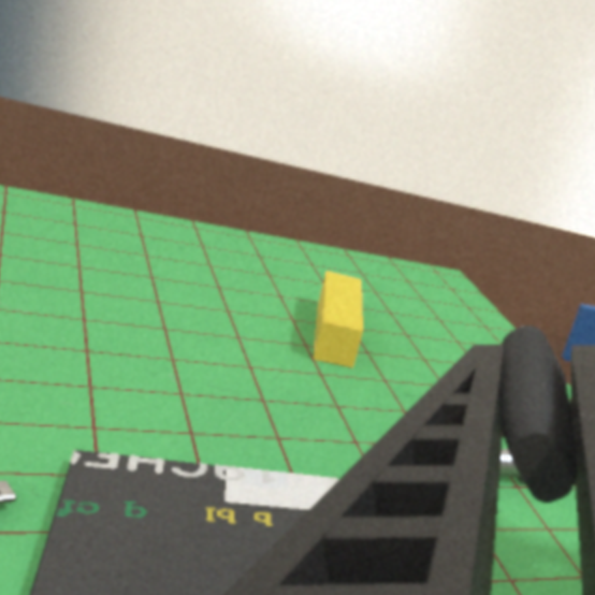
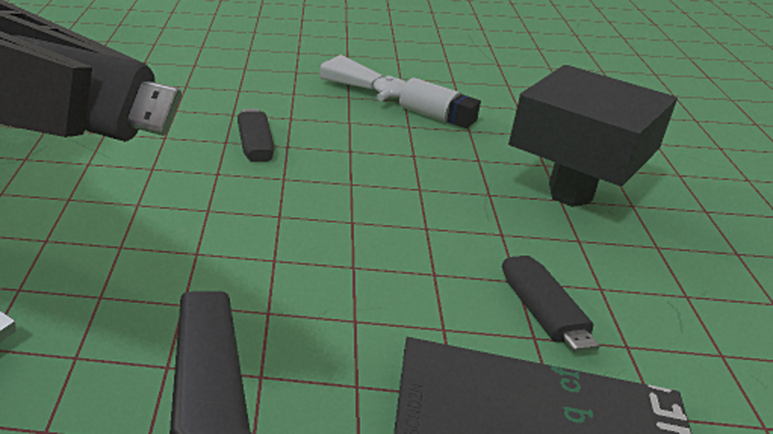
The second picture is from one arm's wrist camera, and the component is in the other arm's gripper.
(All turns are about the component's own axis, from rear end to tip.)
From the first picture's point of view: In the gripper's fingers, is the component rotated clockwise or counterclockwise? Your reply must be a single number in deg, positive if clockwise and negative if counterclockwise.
-25.5

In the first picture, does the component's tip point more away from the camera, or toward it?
away
